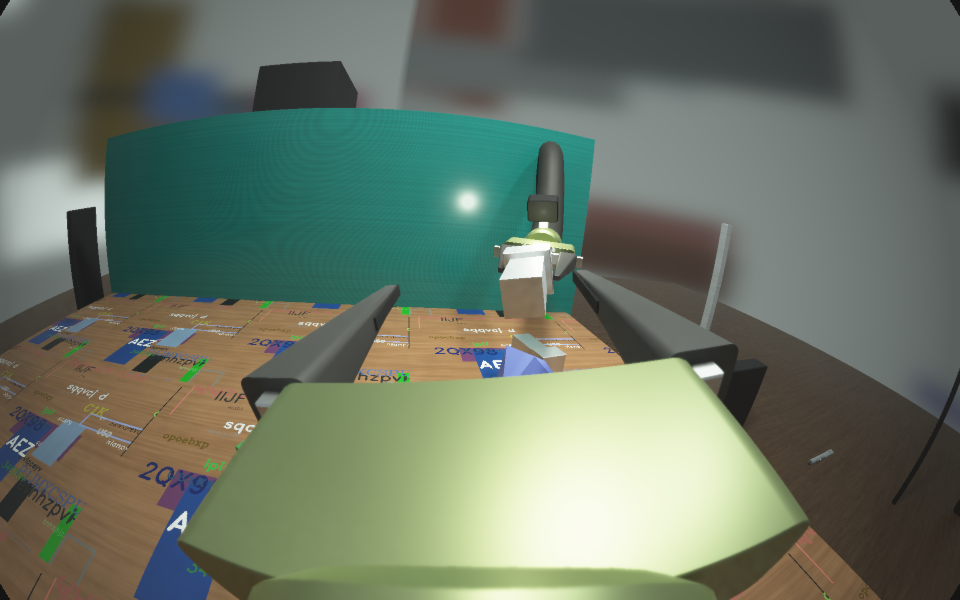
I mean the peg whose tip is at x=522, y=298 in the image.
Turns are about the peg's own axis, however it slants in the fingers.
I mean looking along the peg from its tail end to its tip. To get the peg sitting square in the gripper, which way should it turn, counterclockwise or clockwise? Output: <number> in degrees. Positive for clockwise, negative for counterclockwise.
-12.2
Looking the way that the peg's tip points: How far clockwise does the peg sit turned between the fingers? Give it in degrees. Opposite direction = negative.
12.2
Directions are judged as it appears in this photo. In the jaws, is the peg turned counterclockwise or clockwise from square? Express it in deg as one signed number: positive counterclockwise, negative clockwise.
12.2
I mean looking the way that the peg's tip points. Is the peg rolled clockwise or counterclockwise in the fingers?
Clockwise
